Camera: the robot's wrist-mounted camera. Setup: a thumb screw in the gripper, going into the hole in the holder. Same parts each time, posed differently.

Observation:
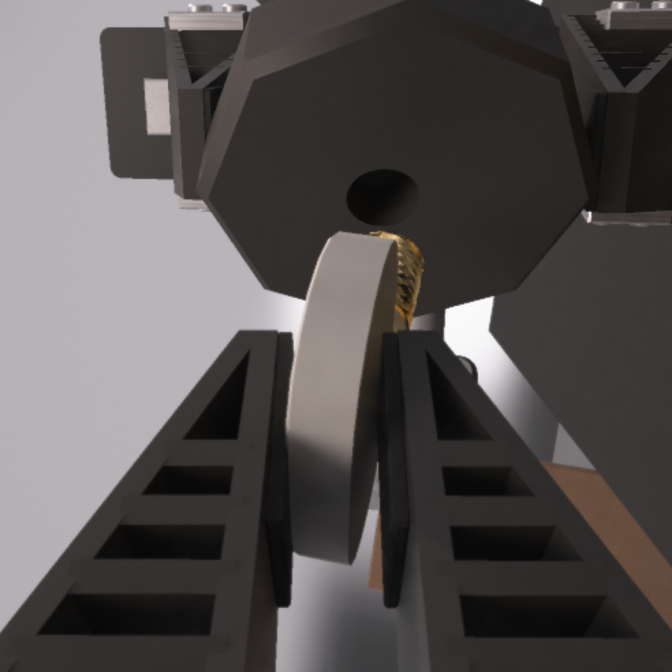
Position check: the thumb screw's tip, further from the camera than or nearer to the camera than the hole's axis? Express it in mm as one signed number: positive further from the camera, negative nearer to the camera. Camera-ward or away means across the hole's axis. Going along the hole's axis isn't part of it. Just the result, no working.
0.0
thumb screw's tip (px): x=386, y=259
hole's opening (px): x=383, y=198
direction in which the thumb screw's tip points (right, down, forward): [0.22, -0.61, 0.76]

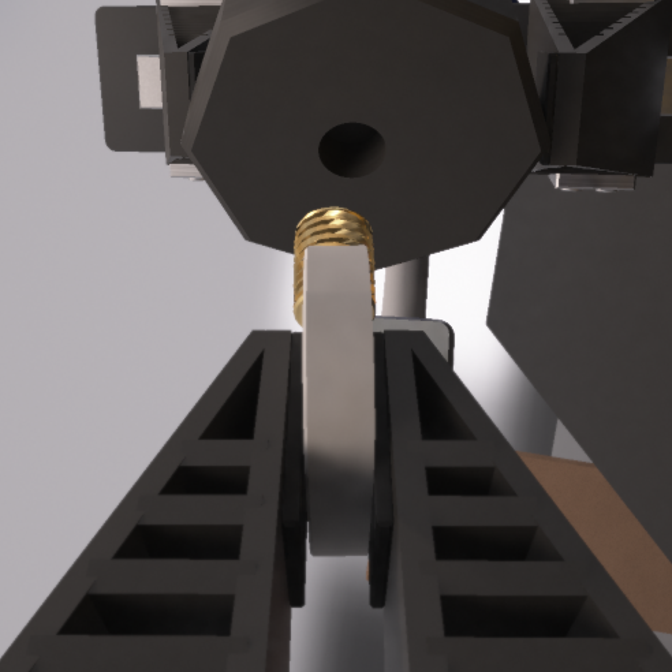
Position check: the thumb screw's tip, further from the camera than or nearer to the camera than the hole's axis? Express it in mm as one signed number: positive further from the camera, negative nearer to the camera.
-5.2
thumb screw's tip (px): x=333, y=233
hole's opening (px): x=352, y=151
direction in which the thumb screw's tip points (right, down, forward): [-0.01, -0.76, 0.65]

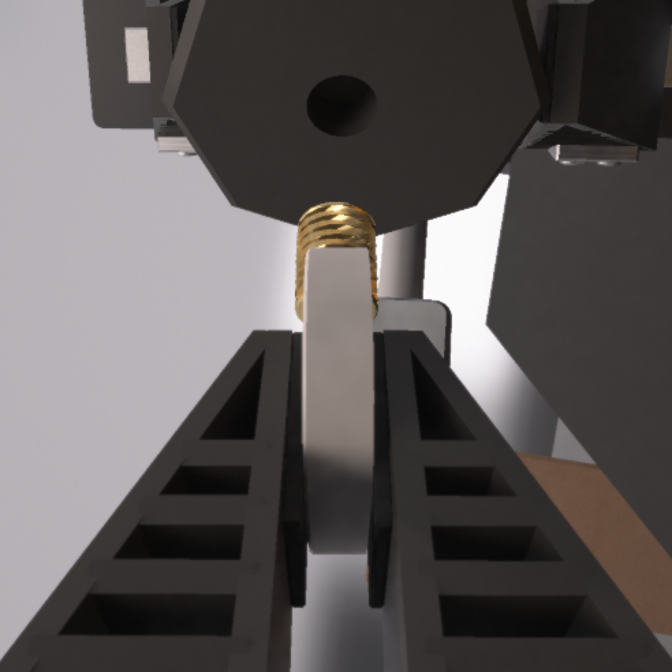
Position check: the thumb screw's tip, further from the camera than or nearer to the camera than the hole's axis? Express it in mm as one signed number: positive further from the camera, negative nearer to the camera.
1.8
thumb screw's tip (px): x=336, y=226
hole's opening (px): x=342, y=106
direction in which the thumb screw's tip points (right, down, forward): [0.00, -0.79, 0.62]

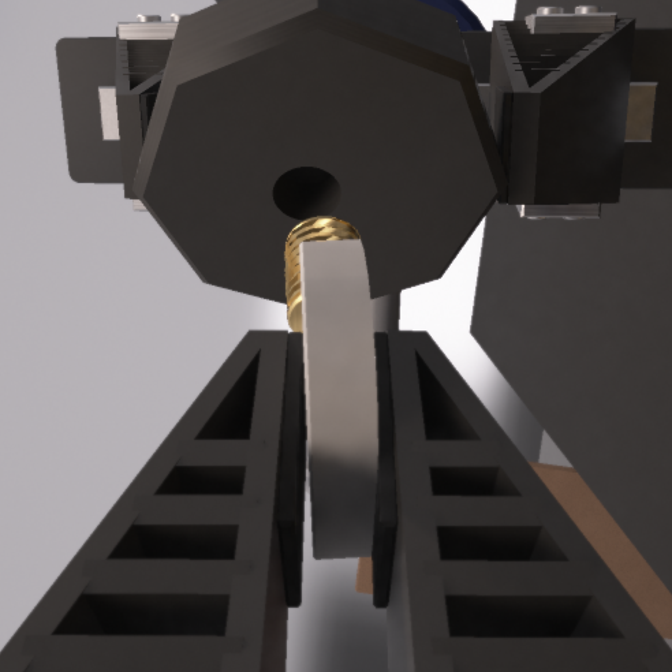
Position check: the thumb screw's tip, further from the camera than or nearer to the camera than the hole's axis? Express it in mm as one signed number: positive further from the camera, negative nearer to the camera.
-6.7
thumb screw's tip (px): x=323, y=243
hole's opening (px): x=307, y=194
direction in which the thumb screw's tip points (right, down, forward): [-0.06, -0.70, 0.71]

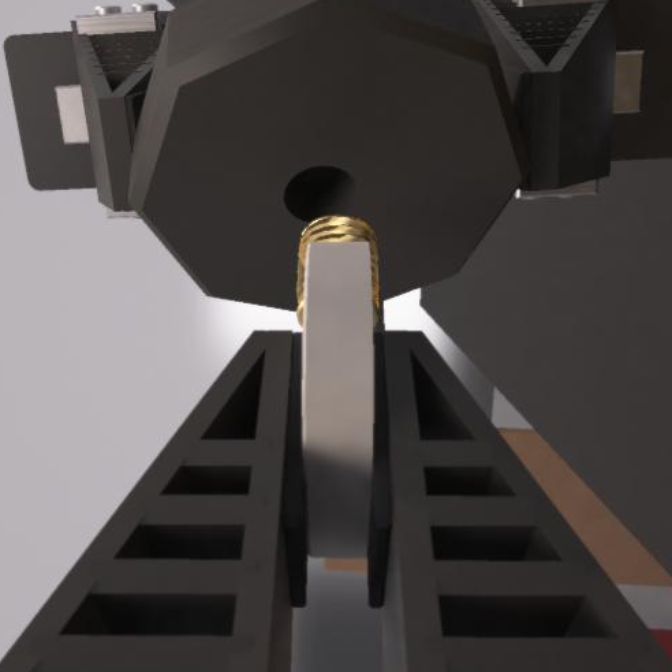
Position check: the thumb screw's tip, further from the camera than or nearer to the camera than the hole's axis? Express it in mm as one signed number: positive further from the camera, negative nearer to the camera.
-1.7
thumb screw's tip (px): x=337, y=241
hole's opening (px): x=320, y=195
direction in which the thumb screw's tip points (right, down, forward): [0.01, -0.71, 0.70]

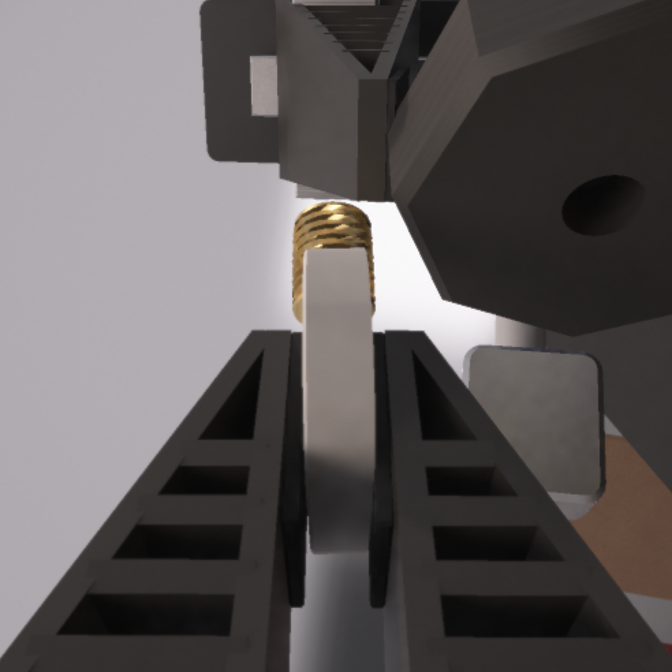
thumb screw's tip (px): x=332, y=225
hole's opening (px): x=604, y=206
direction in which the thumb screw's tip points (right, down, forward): [-0.02, -0.79, 0.61]

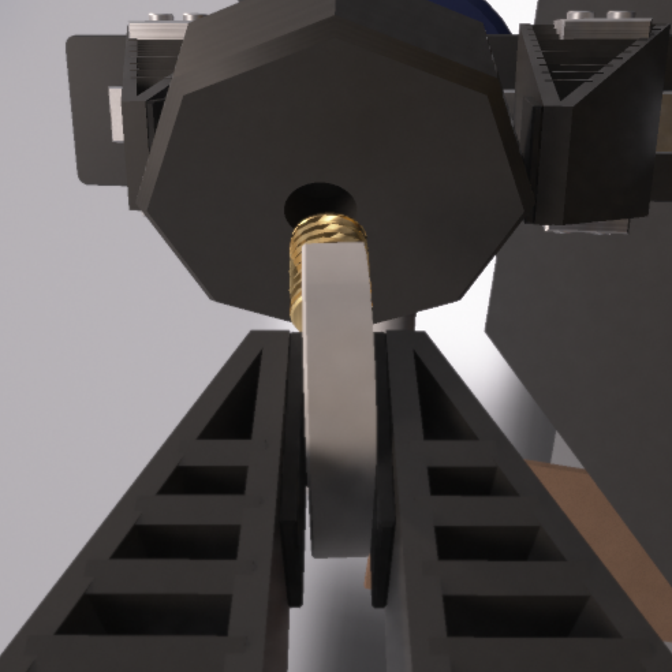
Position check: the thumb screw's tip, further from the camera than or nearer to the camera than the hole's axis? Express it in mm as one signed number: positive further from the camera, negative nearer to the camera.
-4.7
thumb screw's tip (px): x=328, y=239
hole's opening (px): x=320, y=211
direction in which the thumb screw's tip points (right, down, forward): [-0.03, -0.72, 0.69]

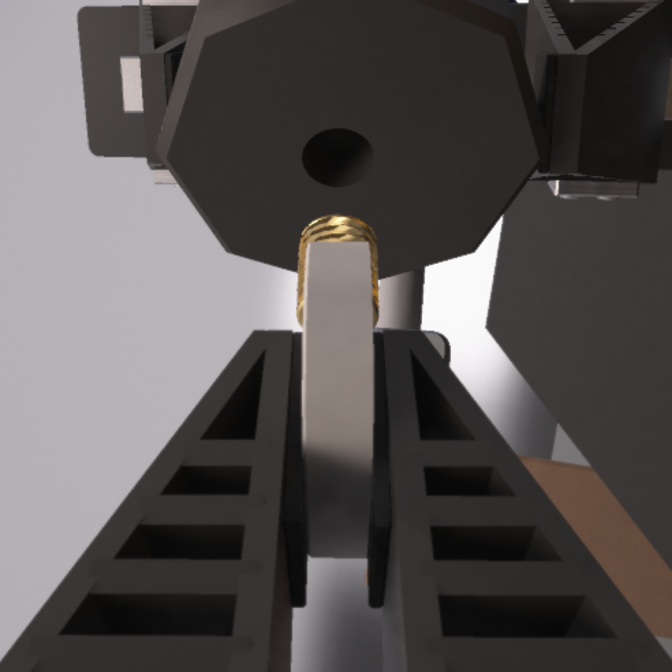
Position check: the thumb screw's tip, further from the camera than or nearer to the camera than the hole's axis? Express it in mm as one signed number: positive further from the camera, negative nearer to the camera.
0.0
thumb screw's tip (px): x=337, y=241
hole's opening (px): x=338, y=158
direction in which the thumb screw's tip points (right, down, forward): [0.01, -0.71, 0.70]
